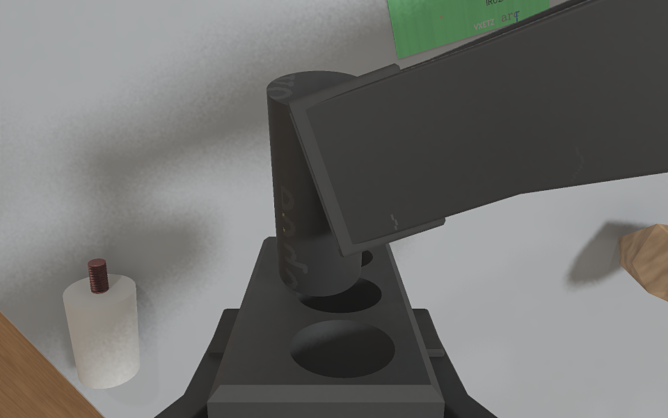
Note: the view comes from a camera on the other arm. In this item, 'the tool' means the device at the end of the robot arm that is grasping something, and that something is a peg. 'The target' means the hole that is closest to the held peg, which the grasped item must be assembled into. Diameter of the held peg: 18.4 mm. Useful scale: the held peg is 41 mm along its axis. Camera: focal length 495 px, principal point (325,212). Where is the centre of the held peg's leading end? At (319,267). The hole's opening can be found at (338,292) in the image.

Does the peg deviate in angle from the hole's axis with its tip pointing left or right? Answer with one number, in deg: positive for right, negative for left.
-0.3
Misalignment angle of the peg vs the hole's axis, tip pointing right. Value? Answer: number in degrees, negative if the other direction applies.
-0.3
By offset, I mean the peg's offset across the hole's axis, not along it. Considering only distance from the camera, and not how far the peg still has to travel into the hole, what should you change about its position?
Move it closer to the camera
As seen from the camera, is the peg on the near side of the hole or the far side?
far
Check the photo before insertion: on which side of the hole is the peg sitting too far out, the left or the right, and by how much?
The left, 4.3 mm
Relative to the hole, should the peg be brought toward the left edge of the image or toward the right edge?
It should be brought toward the right edge.
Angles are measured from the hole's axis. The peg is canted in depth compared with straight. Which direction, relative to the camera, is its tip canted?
Away from the camera
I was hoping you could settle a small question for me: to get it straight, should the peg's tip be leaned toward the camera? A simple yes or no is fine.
Yes
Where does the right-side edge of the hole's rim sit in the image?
(381,292)
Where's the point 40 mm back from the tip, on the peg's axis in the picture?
(318,95)
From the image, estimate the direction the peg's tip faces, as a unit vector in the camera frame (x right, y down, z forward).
[0.00, 0.82, 0.57]
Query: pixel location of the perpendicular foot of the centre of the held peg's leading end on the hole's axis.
(339,272)
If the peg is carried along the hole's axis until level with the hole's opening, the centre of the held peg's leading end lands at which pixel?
(319,286)
